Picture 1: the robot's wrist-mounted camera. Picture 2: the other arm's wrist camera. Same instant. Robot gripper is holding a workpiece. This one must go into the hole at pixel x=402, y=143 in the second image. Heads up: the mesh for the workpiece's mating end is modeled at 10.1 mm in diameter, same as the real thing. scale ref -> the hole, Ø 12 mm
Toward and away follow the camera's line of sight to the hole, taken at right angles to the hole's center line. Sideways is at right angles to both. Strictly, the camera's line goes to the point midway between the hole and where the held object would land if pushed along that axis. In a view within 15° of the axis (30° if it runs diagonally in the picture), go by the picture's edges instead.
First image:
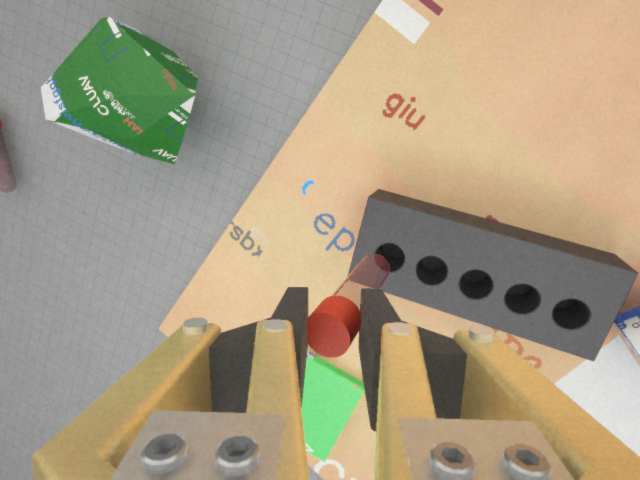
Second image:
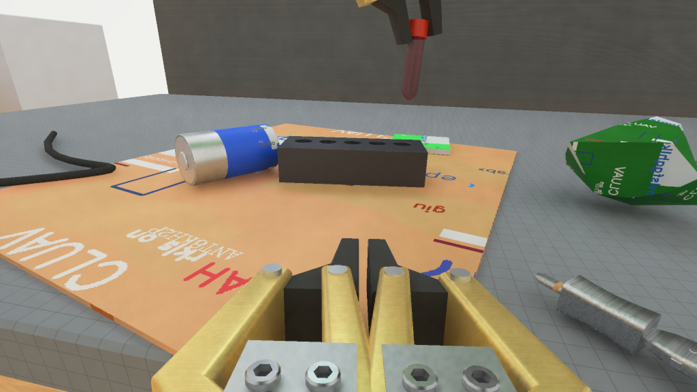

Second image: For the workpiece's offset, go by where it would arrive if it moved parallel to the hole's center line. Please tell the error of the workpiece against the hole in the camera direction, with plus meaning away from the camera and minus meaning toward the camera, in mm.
-6.9 mm
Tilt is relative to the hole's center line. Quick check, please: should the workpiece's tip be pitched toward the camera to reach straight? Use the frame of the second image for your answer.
No
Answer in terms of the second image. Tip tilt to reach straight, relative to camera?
6.5° away from the camera.
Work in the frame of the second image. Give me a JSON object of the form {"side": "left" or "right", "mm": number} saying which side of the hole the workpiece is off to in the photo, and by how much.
{"side": "right", "mm": 1.8}
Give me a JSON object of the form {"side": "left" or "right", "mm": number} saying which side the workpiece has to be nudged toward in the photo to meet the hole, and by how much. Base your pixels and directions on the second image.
{"side": "left", "mm": 1.8}
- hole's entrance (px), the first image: (389, 258)
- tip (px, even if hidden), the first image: (378, 263)
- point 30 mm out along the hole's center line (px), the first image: (375, 283)
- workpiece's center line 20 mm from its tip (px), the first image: (359, 288)
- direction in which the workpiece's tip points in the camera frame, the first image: [0.39, -0.32, 0.87]
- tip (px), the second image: (408, 100)
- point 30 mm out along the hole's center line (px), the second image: (405, 99)
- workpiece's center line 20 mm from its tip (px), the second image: (412, 67)
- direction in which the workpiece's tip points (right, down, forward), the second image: [-0.10, 0.96, 0.27]
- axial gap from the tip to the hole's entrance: 30.2 mm
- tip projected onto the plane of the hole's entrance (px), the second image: (404, 146)
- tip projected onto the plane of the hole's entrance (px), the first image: (391, 241)
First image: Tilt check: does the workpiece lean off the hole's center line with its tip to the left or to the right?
right
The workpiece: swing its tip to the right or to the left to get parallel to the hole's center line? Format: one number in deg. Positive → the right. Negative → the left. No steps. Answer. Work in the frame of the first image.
-2.7
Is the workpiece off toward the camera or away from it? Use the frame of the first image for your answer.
toward
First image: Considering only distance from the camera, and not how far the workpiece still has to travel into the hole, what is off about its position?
It is too close to the camera
